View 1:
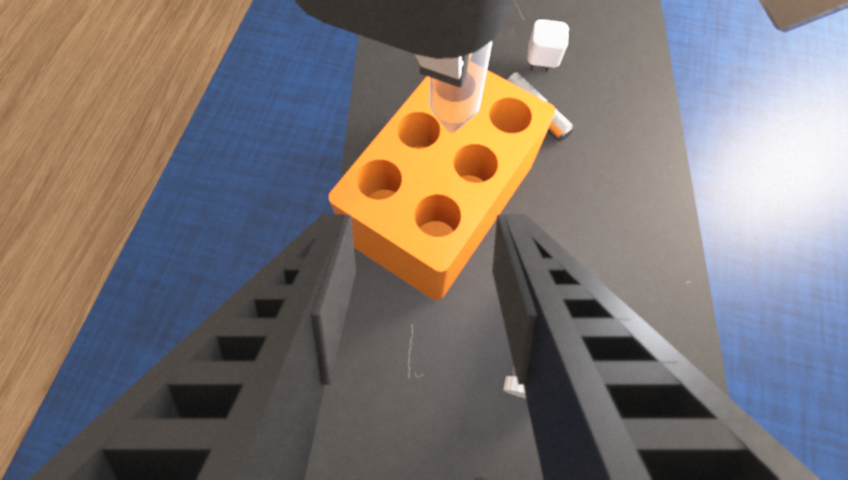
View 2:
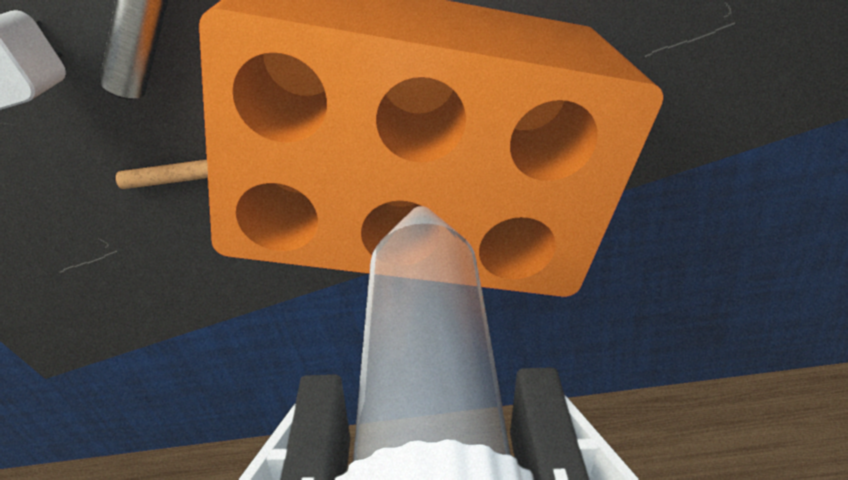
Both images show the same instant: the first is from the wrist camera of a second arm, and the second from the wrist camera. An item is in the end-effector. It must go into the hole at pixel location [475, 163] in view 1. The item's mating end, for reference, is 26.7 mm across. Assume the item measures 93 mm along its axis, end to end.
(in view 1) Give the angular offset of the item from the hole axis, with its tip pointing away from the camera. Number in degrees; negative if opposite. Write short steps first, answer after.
Tip at [451, 128]
30 mm back along its center line: [455, 94]
If it were straight, that would be at [455, 94]
The difference has a component of 0.0 px towards the camera
At about 1.6 px/mm, that's 0.0 / 1.6 = 0.0 mm
Its tail end leans asin(0.0 / 30) = 0° that way
Answer: 0
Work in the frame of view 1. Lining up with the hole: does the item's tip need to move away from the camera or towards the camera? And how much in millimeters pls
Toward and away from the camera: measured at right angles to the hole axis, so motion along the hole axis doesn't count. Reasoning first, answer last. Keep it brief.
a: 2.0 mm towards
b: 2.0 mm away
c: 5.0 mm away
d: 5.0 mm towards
View 1: tip at [451, 128], hole at [475, 163]
View 2: tip at [421, 216], hole at [421, 121]
Let g be the gap along the axis, d the offset away from view 1's camera, and s the offset to the right in view 1
s ≈ -17.5 mm
In view 1 it looks 16.6 mm out along the axis: 0.51 g + 0.86 d + 0.05 s = 16.6
In view 2 it looks -1.4 mm across the axis (right is positive): -0.98 d - 0.2 s = -1.4
Solving: g = 25.8 mm, d = 5.0 mm
Answer: d
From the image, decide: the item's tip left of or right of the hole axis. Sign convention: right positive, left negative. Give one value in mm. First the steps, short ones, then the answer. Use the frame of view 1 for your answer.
Tip at [451, 128], hole at [475, 163]
Gap along the axis ≈ 25.7 mm
Pushed straight in, it lands at [449, 151]
Its miss has a component of 28.1 px left
Scale that way ≈ 1.61 px/mm
Offset = 28.1 / 1.61 = 17.5 mm
Answer: -17.5
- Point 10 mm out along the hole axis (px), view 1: [477, 154]
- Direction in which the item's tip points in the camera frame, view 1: [-0.01, 0.36, 0.93]
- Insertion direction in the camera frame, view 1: [-0.01, 0.36, 0.93]
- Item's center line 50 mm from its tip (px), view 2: [426, 343]
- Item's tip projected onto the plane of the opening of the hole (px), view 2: [419, 173]
